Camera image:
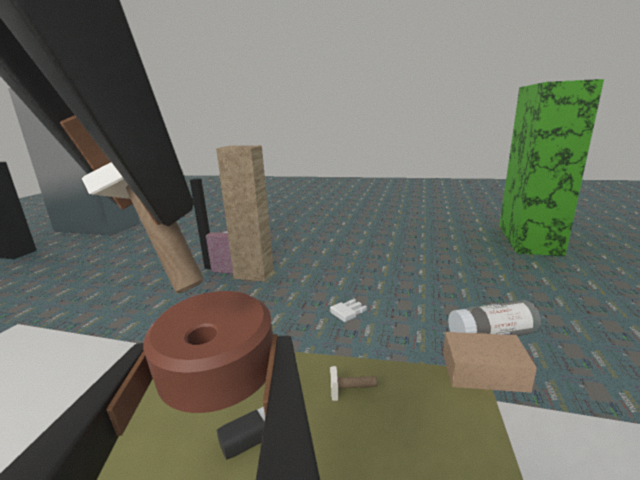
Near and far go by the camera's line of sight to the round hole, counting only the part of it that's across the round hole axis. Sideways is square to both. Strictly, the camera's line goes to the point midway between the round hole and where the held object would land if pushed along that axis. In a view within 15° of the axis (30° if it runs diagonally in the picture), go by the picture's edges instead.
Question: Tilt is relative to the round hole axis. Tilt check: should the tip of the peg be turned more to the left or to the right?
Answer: left

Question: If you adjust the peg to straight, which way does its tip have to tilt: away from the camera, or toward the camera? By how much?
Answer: Away from the camera, 30 degrees

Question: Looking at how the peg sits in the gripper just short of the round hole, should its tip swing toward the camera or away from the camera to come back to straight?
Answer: Its tip should swing 30° away from the camera.

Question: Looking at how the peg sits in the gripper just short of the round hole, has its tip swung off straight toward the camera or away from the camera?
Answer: Its tip has swung 30° toward the camera.
